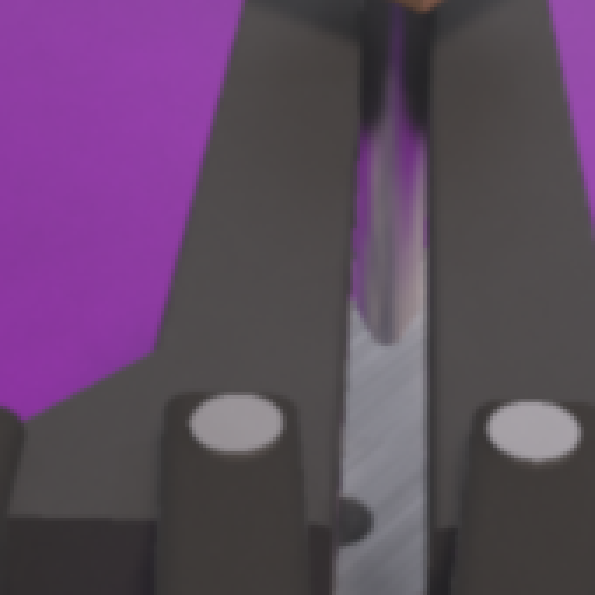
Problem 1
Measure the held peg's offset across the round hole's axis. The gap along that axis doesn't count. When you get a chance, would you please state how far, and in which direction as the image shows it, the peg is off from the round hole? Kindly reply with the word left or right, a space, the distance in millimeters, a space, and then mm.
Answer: right 3.6 mm
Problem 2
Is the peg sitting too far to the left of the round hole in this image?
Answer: No
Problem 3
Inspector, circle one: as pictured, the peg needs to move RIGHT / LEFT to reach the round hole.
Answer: Left
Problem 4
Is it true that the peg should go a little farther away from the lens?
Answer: No
